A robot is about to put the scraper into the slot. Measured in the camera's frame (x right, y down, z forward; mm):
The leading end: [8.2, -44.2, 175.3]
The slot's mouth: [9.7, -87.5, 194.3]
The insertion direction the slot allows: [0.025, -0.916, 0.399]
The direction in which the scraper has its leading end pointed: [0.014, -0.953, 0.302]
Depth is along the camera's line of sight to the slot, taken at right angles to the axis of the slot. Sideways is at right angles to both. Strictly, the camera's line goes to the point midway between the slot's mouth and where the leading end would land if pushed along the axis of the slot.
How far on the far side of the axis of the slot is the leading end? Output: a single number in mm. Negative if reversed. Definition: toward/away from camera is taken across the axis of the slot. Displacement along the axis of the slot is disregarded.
0
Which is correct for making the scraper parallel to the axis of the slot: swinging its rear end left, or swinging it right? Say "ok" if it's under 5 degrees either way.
ok
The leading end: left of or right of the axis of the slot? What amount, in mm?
0 mm
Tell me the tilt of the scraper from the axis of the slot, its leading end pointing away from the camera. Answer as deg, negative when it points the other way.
-6.0
